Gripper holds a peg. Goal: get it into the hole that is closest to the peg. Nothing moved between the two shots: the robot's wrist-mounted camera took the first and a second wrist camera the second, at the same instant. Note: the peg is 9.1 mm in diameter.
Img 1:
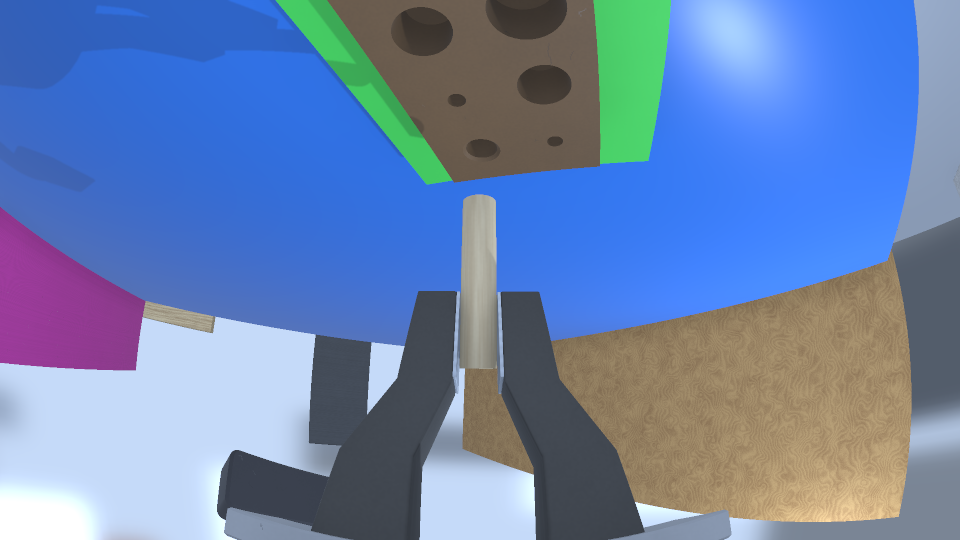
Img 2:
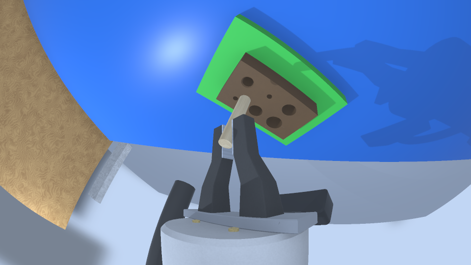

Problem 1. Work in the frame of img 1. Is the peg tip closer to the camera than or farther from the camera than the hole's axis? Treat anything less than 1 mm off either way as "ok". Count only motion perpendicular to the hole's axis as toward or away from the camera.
Closer
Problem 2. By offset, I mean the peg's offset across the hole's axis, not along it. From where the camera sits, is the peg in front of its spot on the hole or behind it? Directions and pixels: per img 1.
in front
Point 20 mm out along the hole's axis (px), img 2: (242, 95)
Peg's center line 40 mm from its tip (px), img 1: (478, 349)
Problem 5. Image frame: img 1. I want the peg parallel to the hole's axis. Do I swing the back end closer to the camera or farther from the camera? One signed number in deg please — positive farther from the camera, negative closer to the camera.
-2
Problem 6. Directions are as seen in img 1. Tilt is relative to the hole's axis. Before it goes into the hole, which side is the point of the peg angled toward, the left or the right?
It's angled toward the left.
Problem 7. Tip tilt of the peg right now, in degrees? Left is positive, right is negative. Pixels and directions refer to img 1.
+2°
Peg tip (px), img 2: (245, 99)
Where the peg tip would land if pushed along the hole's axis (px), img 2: (250, 85)
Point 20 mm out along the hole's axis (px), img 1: (479, 205)
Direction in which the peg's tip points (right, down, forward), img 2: [0.30, -0.73, 0.61]
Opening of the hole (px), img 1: (481, 150)
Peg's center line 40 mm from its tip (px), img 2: (227, 138)
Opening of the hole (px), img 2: (247, 82)
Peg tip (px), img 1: (479, 202)
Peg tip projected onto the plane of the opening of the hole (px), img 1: (481, 143)
